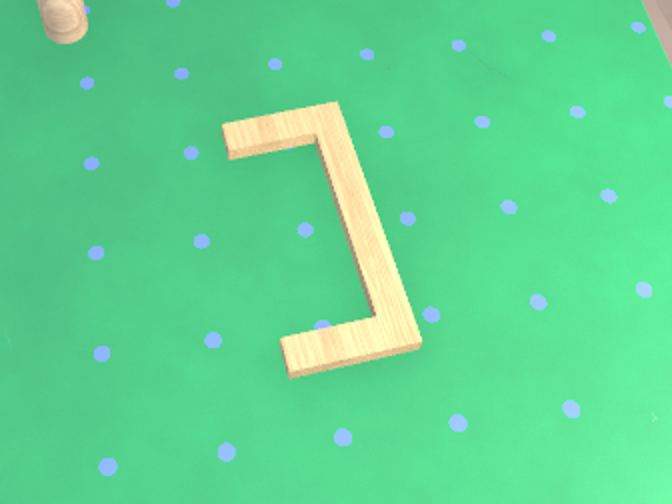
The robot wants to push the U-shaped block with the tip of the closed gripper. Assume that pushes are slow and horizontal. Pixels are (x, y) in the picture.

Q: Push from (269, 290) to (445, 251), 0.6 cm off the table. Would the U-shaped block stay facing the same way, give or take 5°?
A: No
